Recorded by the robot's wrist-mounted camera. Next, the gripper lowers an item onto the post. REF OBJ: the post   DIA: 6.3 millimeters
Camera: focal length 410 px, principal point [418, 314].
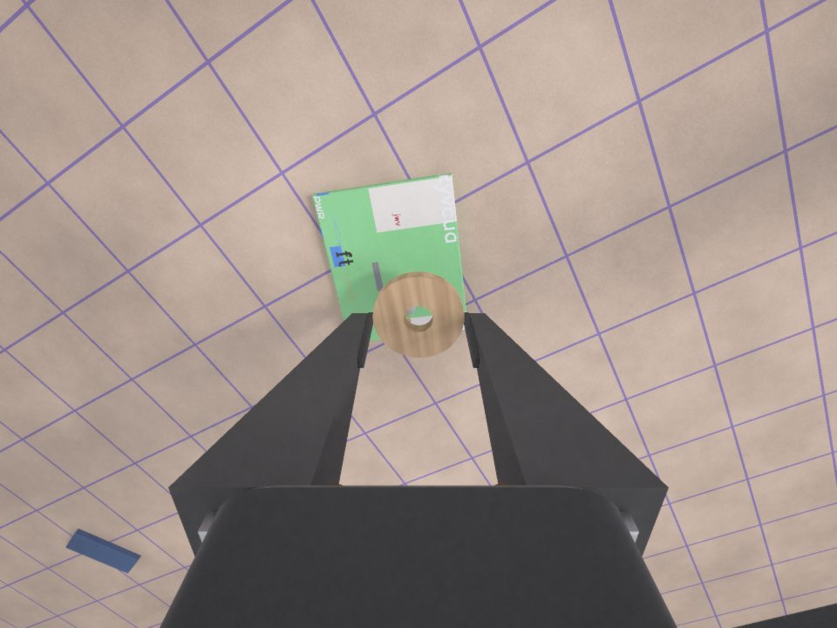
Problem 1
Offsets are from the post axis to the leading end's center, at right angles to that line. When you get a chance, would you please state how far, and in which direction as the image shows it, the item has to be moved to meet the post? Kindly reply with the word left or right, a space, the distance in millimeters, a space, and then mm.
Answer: left 5.0 mm
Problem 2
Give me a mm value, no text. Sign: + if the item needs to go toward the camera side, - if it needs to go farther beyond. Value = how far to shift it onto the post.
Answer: 0.8
